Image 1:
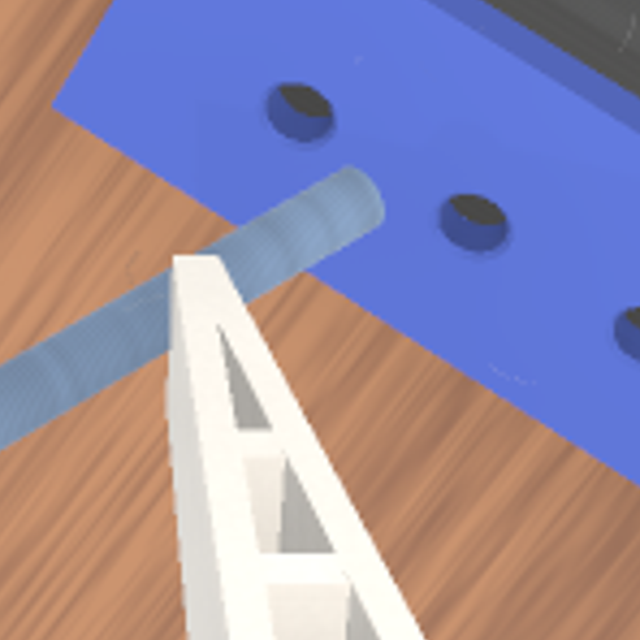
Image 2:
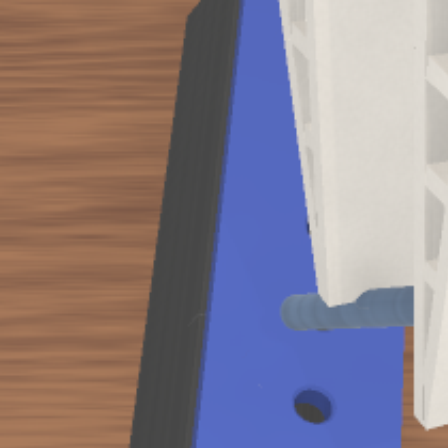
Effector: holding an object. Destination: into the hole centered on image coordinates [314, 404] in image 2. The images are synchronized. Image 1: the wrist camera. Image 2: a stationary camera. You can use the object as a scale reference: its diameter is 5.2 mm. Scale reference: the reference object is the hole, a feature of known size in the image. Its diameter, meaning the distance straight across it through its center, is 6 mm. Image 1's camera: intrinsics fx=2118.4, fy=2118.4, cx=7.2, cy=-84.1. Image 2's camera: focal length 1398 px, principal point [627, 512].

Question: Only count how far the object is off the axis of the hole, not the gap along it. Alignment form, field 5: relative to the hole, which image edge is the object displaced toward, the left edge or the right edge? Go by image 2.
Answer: Left edge
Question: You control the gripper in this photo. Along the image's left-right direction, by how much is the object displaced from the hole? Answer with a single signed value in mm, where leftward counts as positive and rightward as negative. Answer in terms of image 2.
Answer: +8.5 mm
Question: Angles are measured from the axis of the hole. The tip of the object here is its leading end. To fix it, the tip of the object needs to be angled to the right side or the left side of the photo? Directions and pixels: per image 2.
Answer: It needs to be angled to the right side.
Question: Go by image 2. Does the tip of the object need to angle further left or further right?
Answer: Further right
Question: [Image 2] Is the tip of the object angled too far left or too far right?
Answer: Too far left
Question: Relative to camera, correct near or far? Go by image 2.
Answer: Near
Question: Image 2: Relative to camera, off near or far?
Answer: Far
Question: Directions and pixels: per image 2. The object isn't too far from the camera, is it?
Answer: Yes, it is.
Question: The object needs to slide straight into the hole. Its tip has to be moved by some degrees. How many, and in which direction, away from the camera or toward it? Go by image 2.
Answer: 20.7 degrees, toward the camera.
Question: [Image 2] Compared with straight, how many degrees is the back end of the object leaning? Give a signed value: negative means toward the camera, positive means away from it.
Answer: -20.7°
